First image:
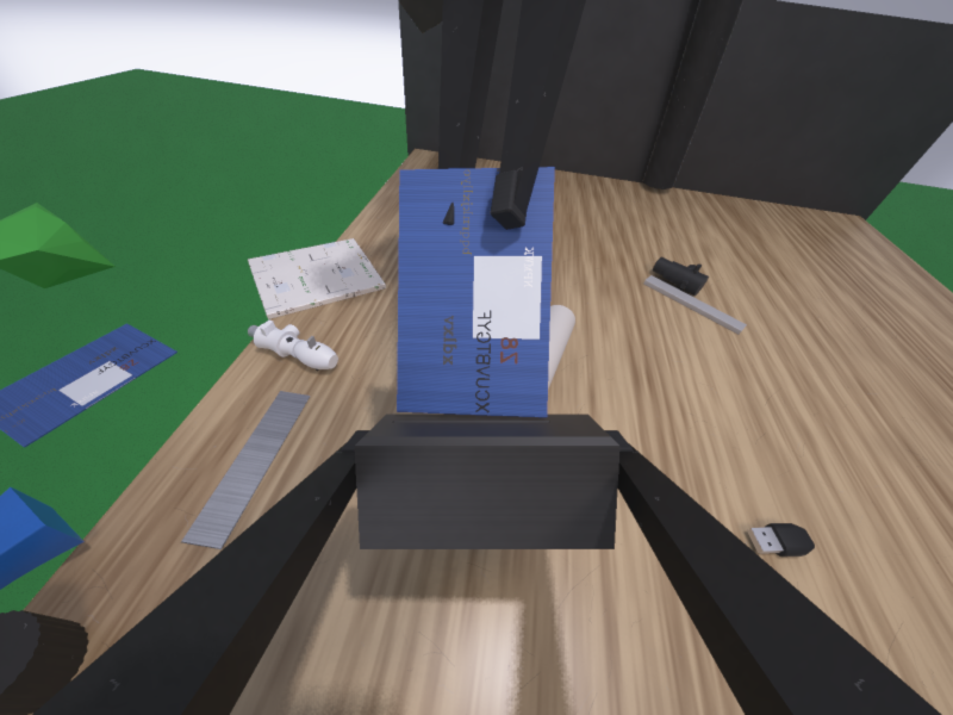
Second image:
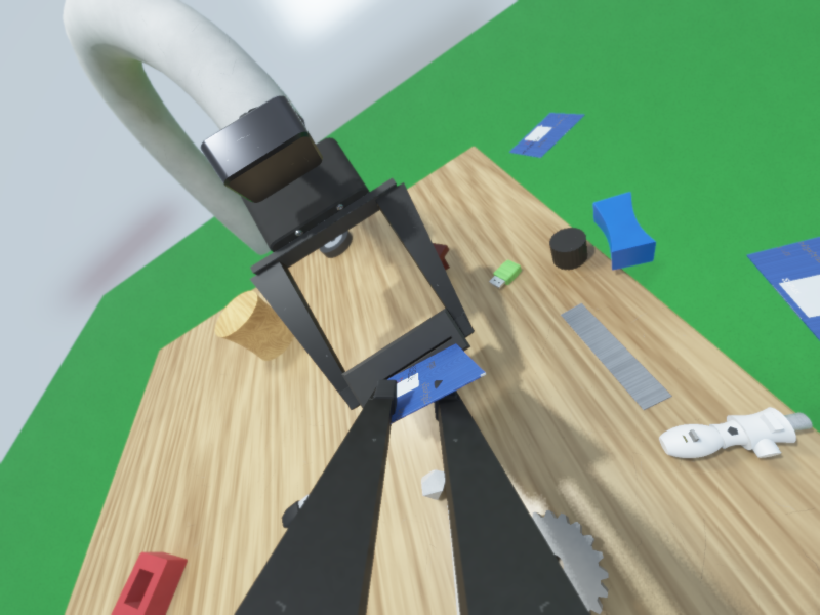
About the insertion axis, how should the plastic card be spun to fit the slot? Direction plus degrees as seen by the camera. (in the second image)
CCW 5°
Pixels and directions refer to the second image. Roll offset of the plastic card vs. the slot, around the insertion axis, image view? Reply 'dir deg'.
cw 5
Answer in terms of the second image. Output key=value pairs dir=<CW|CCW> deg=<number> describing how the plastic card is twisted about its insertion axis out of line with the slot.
dir=CW deg=5
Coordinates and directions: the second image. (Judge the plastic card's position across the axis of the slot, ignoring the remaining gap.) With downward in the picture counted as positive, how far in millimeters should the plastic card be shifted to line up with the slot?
-2.1 mm
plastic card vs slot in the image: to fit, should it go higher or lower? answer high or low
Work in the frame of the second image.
high
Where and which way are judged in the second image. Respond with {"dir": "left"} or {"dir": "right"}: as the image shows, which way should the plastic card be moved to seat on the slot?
{"dir": "left"}
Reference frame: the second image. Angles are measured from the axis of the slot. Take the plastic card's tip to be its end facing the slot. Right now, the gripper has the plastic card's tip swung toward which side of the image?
Left
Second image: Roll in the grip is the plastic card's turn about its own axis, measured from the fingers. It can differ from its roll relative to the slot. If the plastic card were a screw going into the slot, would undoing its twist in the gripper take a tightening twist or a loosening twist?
It would take a tightening twist of 28 degrees.
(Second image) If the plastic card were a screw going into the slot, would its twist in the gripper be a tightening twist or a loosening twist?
It would be a loosening twist of 28 degrees.
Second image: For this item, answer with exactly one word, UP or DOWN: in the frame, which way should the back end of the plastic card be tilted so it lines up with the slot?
UP
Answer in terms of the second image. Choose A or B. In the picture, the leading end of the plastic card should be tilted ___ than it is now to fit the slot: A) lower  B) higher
A
